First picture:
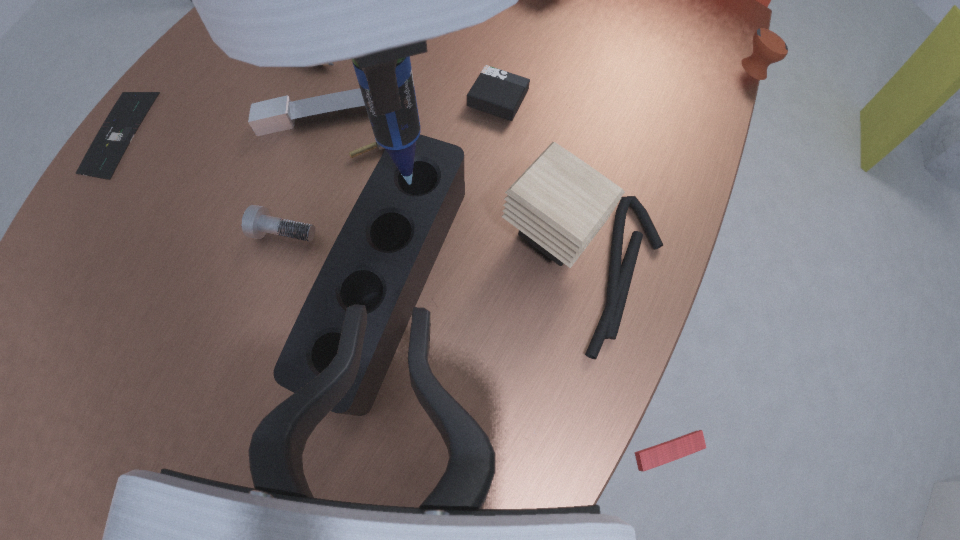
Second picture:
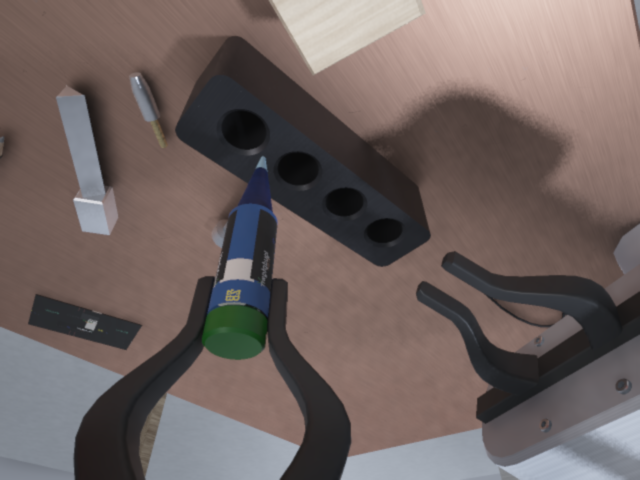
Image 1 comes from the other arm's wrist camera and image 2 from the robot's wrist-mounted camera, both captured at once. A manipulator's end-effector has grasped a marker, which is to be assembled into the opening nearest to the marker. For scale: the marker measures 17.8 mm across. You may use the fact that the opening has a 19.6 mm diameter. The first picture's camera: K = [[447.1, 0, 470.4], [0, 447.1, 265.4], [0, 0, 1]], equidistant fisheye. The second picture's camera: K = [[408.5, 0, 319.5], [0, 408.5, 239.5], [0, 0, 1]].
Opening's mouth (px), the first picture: [417, 175]
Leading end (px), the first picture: [409, 182]
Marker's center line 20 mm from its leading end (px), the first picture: [403, 158]
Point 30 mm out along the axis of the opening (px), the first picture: [410, 139]
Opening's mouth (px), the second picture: [243, 133]
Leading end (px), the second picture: [263, 158]
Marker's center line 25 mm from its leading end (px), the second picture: [257, 196]
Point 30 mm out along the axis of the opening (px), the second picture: [233, 176]
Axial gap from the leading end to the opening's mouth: 10.7 mm
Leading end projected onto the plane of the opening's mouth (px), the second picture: [265, 144]
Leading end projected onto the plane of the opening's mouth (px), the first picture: [412, 194]
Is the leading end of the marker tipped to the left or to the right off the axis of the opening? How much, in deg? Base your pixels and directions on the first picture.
0°
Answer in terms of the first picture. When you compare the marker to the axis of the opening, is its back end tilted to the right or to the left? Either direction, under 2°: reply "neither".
neither
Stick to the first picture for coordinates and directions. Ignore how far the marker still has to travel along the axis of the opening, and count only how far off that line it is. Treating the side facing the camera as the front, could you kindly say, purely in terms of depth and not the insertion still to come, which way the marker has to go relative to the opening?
Toward the back
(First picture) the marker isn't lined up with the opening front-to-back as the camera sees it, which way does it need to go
back, away from the camera
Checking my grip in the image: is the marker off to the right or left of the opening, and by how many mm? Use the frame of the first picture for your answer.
Left, 4.2 mm
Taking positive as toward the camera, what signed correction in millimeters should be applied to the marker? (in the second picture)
+2.8 mm
